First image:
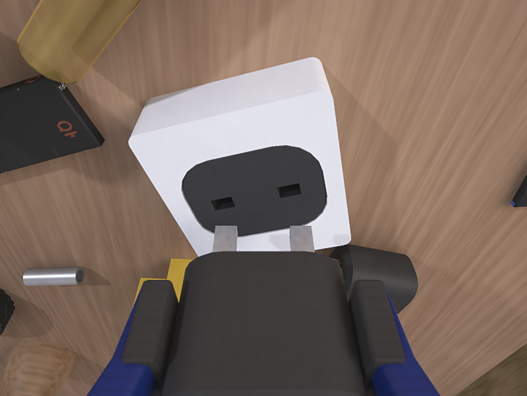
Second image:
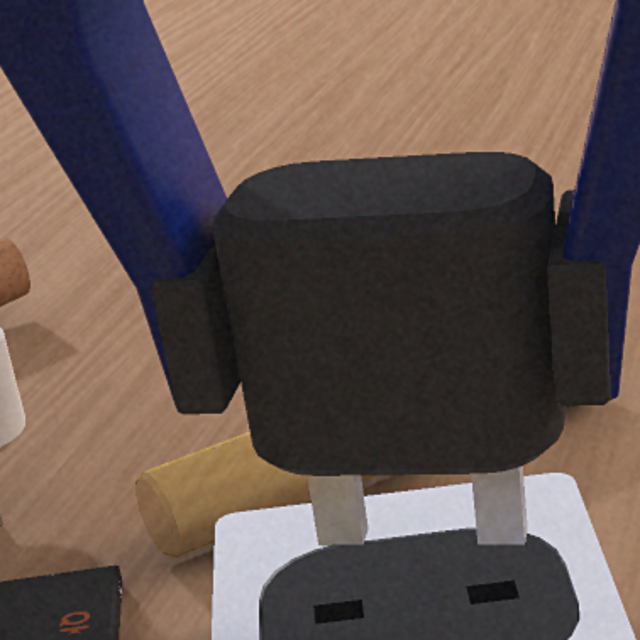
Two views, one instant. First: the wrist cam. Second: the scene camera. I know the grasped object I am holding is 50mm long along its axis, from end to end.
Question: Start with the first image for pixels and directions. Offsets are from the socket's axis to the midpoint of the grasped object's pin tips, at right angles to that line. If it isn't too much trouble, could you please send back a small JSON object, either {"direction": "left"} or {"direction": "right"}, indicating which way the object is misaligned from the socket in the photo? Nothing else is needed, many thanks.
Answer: {"direction": "right"}

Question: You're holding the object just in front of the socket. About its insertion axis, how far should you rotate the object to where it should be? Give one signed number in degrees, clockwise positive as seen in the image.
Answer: -14.3°

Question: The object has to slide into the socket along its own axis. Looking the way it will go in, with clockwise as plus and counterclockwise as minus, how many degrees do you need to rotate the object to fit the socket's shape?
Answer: -14.3°

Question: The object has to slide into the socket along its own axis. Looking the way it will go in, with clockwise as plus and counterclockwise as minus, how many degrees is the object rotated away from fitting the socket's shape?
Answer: +14.3°

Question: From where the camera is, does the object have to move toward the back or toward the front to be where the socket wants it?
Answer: front

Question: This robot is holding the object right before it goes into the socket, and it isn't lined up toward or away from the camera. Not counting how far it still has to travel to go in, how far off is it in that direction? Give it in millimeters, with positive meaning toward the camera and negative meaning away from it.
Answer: -1.9 mm

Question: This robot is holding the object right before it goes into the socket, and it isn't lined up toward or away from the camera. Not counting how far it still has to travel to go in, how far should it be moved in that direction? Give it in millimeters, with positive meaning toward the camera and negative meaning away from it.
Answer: +1.9 mm
